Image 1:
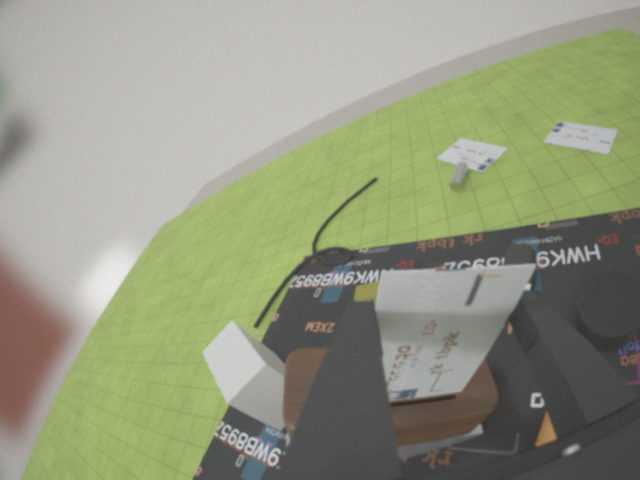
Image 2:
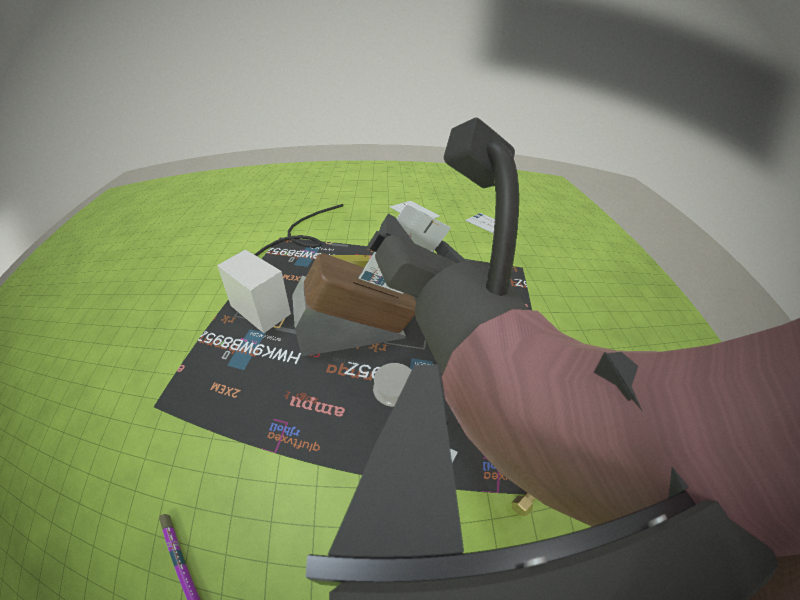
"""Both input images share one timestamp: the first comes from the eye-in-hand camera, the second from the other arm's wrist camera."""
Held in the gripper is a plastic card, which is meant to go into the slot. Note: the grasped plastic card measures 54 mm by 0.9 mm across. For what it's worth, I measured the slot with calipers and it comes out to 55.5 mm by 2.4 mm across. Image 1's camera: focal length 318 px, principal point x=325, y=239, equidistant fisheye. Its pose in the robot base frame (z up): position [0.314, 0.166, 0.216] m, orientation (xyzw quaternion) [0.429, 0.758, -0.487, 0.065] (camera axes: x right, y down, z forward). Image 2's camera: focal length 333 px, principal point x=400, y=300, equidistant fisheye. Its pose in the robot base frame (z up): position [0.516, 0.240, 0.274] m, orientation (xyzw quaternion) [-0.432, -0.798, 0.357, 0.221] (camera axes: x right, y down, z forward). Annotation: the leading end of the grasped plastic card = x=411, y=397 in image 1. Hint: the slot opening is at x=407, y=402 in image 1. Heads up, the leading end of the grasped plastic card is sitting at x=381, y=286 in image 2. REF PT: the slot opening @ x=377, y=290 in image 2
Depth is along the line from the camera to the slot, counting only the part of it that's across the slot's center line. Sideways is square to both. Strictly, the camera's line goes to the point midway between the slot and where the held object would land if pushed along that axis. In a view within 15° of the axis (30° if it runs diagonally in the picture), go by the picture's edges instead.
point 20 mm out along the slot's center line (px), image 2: x=387, y=275
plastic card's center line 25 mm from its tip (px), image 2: x=394, y=267
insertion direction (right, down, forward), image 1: [0.00, 0.81, 0.59]
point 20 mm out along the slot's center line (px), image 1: x=415, y=385
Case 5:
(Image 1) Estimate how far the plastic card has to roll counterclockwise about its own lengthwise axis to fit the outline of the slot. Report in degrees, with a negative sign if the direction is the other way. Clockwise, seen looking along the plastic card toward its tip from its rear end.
0
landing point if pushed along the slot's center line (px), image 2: x=378, y=290
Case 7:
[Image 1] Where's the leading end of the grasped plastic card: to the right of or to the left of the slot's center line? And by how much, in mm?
0.9 mm right
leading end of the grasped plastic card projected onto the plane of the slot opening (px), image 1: x=409, y=402
